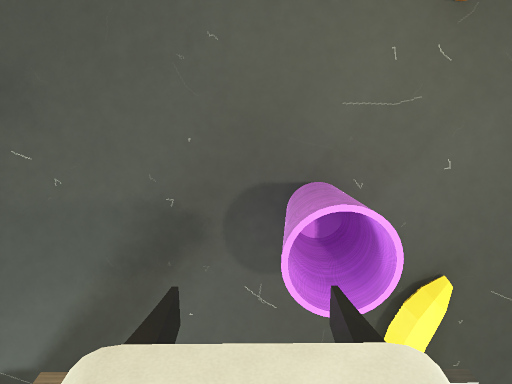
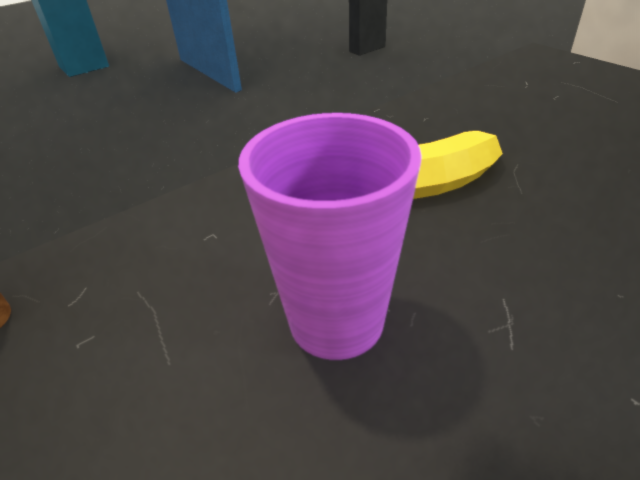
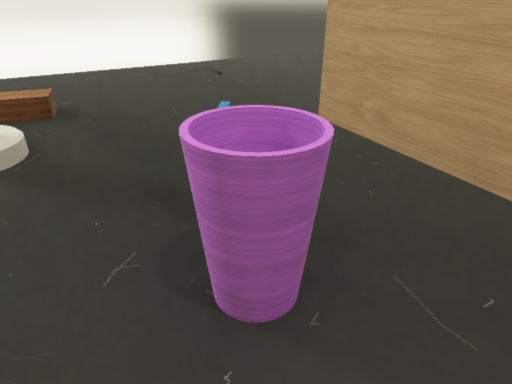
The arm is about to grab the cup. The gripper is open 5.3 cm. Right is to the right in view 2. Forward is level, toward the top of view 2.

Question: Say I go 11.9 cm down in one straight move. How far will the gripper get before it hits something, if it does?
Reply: About 7.0 cm
